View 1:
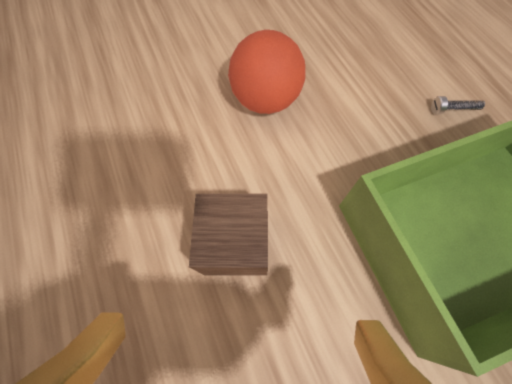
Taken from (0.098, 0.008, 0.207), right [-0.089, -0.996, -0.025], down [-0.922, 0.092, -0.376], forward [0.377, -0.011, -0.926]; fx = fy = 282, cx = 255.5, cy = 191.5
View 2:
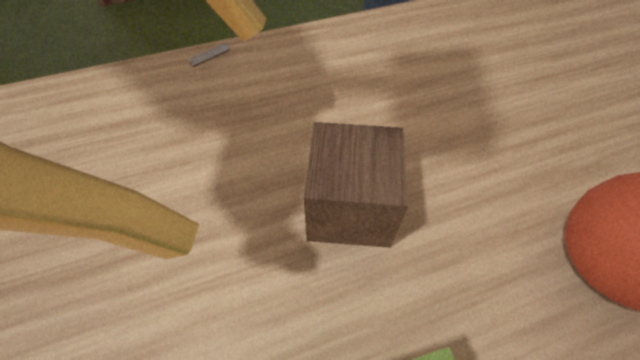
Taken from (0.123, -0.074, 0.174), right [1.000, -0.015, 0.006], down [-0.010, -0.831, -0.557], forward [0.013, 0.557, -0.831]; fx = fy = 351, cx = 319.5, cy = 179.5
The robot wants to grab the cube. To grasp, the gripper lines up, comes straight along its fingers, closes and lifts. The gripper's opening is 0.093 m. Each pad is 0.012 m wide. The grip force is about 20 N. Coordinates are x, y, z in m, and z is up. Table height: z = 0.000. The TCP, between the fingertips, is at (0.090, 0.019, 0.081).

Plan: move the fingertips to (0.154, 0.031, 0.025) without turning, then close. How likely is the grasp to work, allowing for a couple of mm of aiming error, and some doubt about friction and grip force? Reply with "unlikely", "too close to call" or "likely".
likely

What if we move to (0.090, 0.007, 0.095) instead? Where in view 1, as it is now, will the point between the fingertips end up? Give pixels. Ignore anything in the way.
(269, 329)

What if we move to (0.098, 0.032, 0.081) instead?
(205, 310)

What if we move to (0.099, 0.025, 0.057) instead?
(229, 306)

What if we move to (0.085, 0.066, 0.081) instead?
(121, 354)

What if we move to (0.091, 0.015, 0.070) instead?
(249, 325)

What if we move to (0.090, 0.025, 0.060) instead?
(230, 327)
